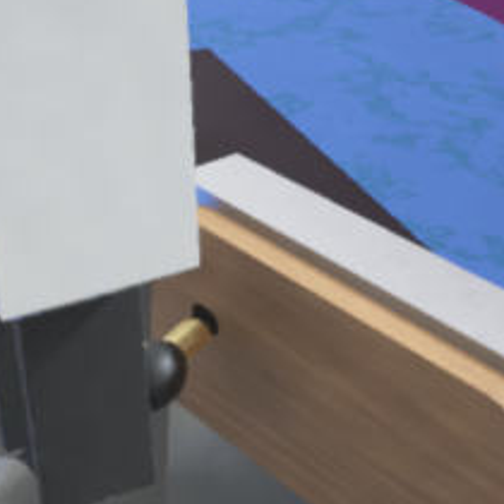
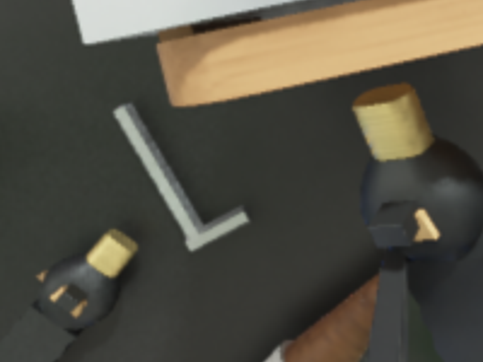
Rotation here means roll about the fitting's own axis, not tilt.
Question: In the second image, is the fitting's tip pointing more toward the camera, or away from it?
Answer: toward
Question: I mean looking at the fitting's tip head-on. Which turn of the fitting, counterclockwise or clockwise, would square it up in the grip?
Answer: counterclockwise
